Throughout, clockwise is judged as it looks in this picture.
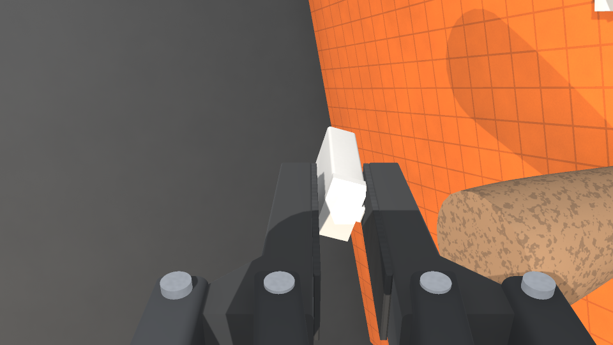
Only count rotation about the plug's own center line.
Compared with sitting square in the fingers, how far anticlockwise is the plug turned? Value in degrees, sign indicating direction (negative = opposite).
-16
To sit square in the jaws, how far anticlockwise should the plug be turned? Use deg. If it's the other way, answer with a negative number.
16
